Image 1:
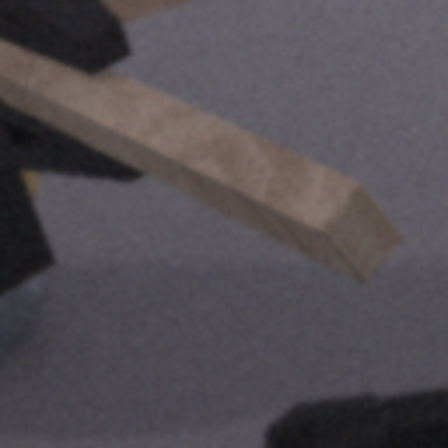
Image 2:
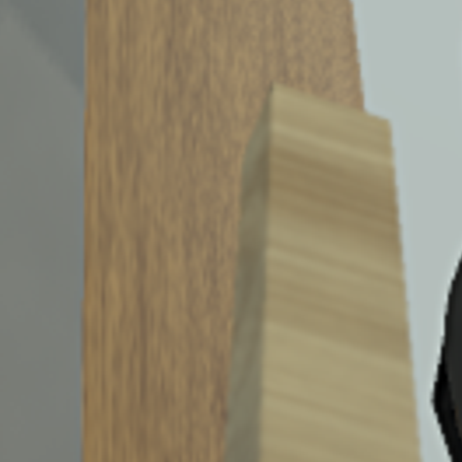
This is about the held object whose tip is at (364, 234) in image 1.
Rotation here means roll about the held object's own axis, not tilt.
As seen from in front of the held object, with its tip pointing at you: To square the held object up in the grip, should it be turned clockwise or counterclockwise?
clockwise

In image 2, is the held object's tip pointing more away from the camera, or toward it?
away

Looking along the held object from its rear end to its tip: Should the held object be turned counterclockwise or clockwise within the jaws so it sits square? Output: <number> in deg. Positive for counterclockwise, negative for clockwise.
20

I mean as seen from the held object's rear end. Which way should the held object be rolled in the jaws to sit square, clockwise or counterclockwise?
counterclockwise

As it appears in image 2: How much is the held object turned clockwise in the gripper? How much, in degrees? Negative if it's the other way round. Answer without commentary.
20
